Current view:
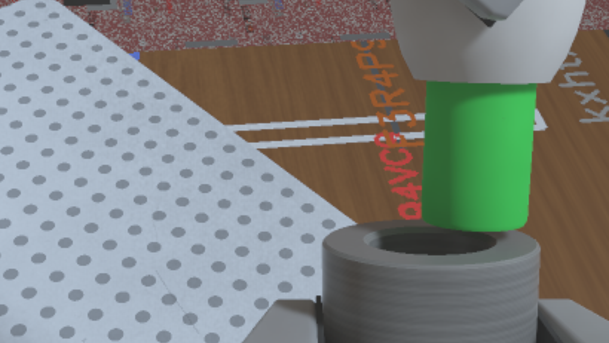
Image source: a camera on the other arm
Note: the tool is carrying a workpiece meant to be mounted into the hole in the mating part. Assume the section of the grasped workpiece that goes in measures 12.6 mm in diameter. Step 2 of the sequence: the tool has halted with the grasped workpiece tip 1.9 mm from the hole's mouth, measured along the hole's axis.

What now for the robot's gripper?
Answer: Move the workpiece 5 mm left and 2 mm closer to the camera. Then slide it straight in.
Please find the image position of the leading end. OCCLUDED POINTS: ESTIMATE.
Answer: (473, 221)
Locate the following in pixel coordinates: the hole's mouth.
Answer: (429, 239)
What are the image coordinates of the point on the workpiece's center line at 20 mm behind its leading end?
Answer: (482, 52)
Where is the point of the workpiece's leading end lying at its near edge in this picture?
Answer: (474, 231)
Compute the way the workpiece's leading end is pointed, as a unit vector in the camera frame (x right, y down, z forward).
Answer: [-0.02, 0.98, 0.20]
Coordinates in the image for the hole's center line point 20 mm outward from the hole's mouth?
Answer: (432, 70)
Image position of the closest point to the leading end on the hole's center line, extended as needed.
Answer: (429, 223)
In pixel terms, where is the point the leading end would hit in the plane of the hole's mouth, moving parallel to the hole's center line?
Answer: (472, 236)
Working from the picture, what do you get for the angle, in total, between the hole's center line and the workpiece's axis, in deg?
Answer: 1 deg
